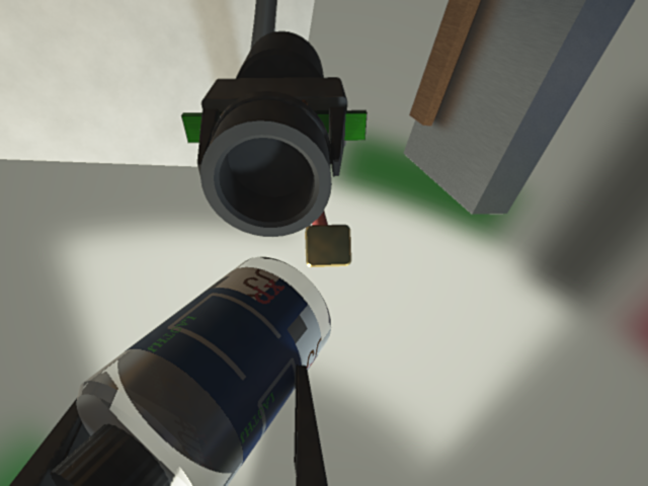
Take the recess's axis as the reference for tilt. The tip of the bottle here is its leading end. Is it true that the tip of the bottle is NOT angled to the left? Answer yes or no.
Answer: yes
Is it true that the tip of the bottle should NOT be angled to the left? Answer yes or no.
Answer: no
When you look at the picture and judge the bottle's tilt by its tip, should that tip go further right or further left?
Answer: The tip should go further left.
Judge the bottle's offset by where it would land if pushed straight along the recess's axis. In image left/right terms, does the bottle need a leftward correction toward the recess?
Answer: Yes
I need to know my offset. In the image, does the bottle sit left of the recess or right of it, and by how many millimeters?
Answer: Right of it, 11.1 mm
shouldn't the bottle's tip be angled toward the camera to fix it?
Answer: yes
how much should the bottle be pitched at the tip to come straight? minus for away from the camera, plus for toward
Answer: +4°
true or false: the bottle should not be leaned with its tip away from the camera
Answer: true
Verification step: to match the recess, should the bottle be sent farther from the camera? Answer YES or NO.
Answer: NO
